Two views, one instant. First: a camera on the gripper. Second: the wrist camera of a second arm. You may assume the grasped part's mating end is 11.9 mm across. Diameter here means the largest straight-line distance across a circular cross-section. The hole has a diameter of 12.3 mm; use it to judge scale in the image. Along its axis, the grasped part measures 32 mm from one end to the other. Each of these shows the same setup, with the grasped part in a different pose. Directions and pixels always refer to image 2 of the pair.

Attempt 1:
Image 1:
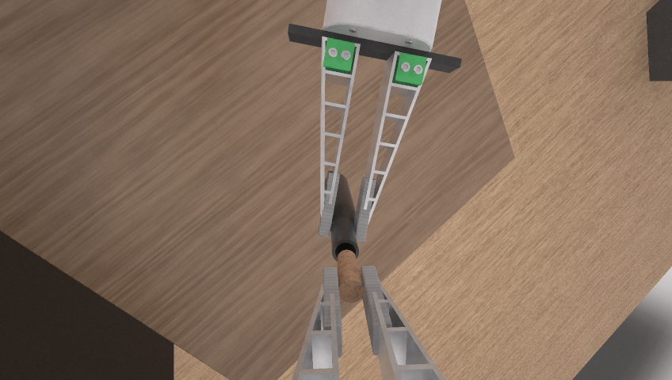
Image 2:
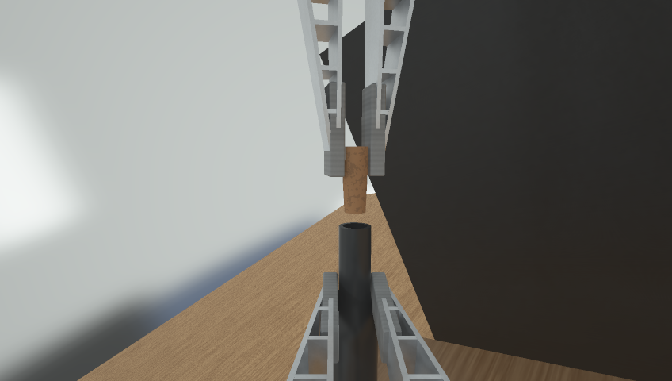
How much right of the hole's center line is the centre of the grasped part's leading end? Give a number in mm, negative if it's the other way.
-0.1
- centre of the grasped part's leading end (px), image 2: (354, 211)
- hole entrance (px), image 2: (355, 225)
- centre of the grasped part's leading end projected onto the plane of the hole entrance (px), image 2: (354, 225)

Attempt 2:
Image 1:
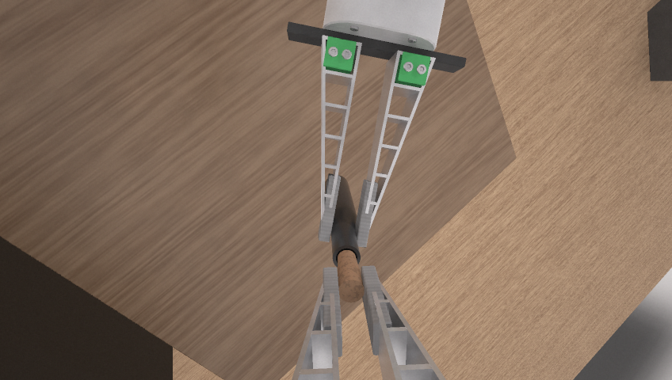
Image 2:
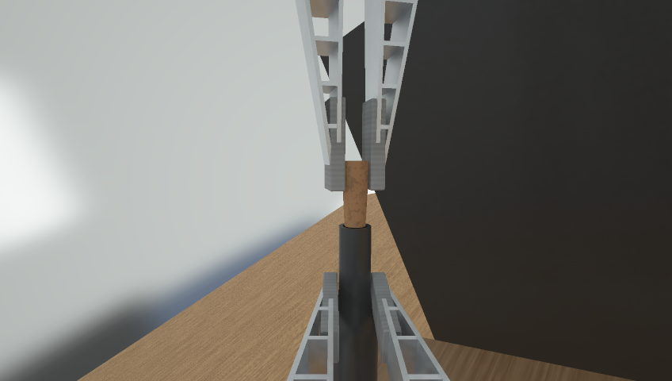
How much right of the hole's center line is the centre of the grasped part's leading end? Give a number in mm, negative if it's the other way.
0.0
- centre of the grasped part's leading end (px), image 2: (355, 225)
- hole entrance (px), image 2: (355, 225)
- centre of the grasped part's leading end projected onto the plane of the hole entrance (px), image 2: (355, 225)
